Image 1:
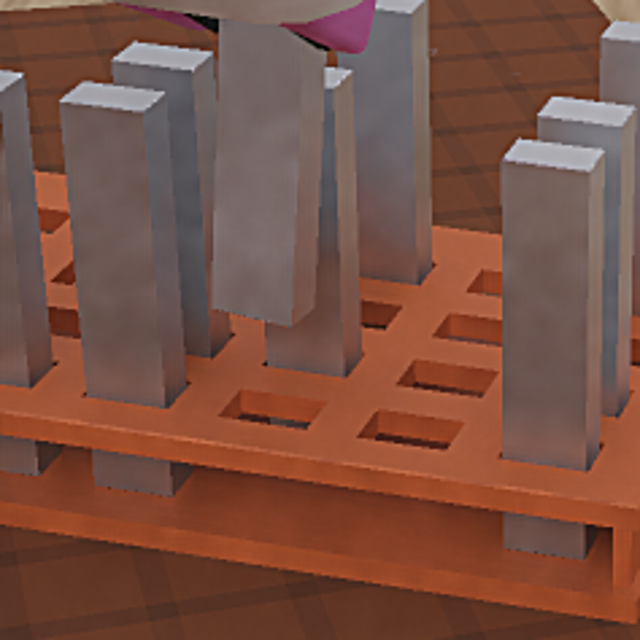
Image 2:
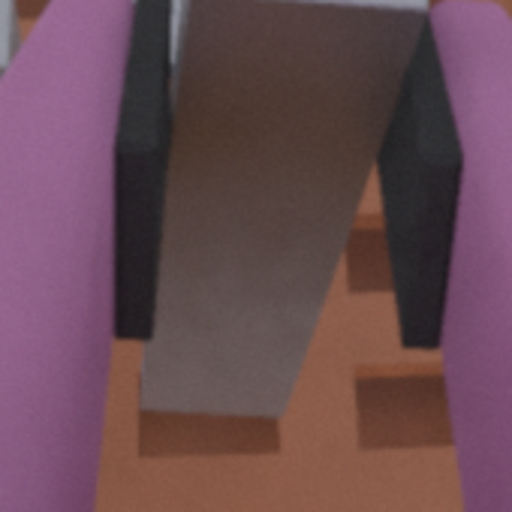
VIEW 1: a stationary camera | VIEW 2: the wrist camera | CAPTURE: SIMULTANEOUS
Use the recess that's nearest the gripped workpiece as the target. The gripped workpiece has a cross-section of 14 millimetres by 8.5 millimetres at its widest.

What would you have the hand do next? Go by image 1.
Tilt the gripped workpiece's rear end 4.6° to the left, pivoting on its bottom. Turn it 3.8° anticlockwise, as seen from its rear end. Move the gripped workpiece 0.7 mm to the right and 1.8 mm further from the camera. Then guide it straight in.
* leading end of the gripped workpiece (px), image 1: [263, 308]
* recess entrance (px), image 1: [273, 409]
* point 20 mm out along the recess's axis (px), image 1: [267, 303]
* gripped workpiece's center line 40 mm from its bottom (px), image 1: [271, 79]
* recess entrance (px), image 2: [208, 412]
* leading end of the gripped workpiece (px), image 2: [212, 373]
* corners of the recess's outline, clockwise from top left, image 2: [137, 371], [275, 367], [280, 453], [139, 457]
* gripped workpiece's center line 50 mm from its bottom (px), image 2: [270, 119]
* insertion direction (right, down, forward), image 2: [-0.04, 0.47, 0.88]
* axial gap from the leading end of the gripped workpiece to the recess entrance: 19.9 mm
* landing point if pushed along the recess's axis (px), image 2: [209, 429]
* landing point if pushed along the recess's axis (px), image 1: [269, 414]
